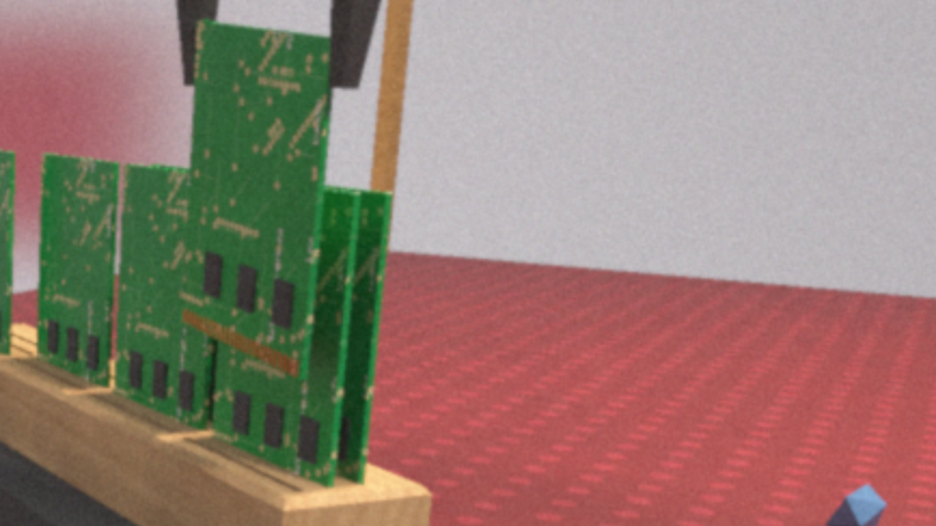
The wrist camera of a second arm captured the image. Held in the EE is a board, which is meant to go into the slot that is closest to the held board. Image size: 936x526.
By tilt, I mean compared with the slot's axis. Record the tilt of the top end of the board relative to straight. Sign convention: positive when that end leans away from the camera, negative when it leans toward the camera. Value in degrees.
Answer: -6°

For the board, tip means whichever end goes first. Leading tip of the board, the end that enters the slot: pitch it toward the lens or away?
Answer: Toward the lens

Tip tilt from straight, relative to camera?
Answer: 6° away from the camera.

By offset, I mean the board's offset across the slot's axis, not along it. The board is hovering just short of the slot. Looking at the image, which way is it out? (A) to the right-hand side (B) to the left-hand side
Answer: B

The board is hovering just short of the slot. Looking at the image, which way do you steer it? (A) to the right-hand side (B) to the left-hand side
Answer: A
